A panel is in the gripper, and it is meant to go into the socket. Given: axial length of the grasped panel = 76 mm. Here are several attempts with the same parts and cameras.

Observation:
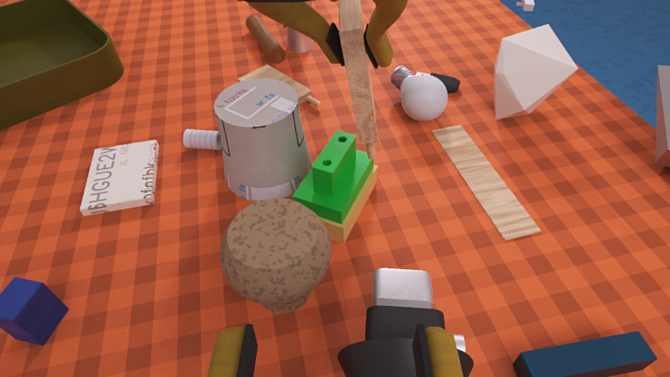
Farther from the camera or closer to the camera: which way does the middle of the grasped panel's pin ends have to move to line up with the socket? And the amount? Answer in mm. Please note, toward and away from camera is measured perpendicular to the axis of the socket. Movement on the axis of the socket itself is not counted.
farther, 8.0 mm
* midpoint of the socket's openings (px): x=334, y=150
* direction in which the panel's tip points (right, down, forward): [0.18, 0.63, 0.75]

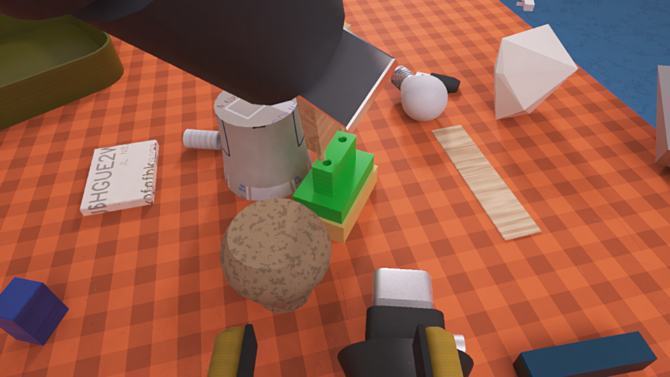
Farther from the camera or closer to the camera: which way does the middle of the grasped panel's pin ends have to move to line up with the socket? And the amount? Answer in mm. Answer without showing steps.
farther, 1.2 mm
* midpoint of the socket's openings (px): x=334, y=150
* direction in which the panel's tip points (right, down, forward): [0.05, 0.41, 0.91]

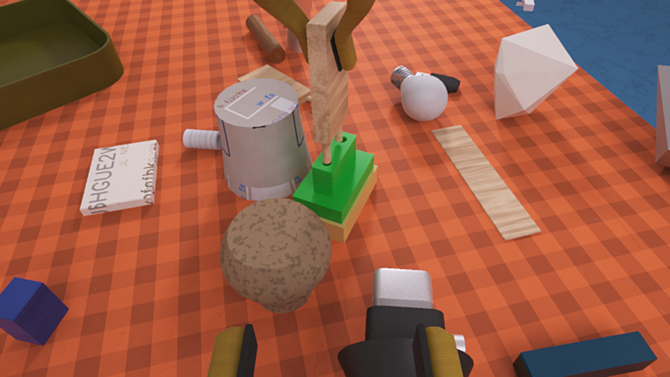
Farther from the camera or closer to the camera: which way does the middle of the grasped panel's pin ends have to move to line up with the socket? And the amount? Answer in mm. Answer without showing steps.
farther, 3.9 mm
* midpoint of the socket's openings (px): x=334, y=150
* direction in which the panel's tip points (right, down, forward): [0.03, 0.77, 0.64]

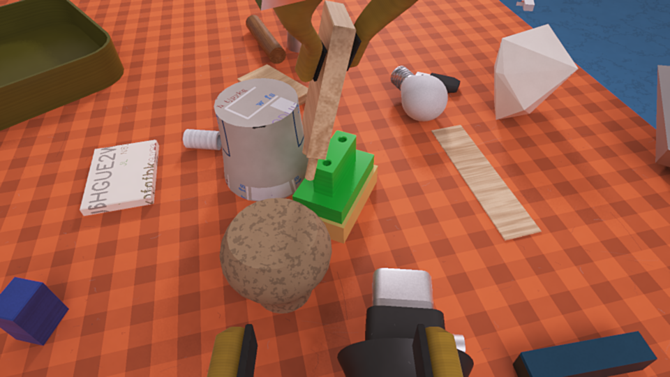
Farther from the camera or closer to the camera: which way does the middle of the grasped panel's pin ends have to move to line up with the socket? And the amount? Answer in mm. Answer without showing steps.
farther, 25.9 mm
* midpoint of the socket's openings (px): x=334, y=150
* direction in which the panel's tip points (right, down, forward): [-0.21, 0.77, 0.60]
